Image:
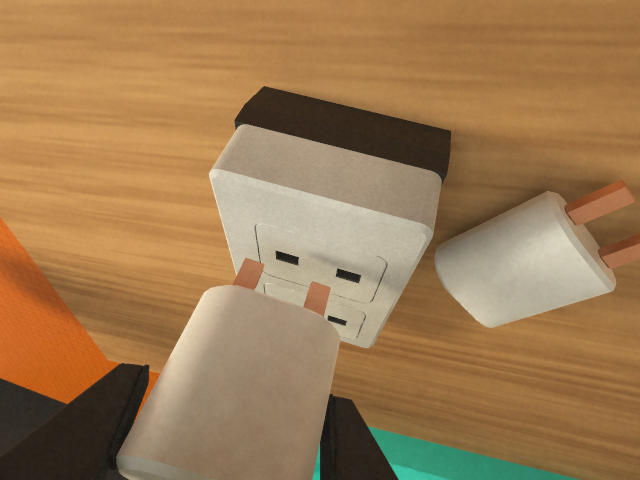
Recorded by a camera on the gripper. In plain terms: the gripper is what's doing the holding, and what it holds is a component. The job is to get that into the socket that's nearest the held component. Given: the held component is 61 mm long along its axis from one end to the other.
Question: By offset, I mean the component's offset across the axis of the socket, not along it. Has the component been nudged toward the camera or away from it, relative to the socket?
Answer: Toward it

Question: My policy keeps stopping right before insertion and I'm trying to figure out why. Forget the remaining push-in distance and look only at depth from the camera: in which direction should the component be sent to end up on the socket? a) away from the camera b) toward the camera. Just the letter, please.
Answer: a

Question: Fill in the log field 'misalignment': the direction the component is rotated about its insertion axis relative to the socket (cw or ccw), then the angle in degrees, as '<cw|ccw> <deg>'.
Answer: cw 10

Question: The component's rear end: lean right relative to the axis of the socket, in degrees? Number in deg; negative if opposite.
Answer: 2

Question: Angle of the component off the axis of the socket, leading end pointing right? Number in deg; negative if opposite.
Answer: -2

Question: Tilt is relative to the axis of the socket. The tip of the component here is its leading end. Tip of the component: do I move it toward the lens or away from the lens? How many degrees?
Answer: Toward the lens, 11°

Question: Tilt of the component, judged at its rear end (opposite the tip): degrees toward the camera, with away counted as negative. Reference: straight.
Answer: 11°
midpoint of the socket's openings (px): (317, 267)
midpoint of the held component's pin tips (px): (287, 275)
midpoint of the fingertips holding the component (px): (240, 388)
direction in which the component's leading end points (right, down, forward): [0.21, -0.69, 0.69]
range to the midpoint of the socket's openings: 13.1 cm
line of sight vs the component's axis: 53 degrees
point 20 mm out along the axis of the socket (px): (299, 319)
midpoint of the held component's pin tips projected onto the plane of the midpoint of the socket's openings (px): (297, 250)
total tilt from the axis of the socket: 12 degrees
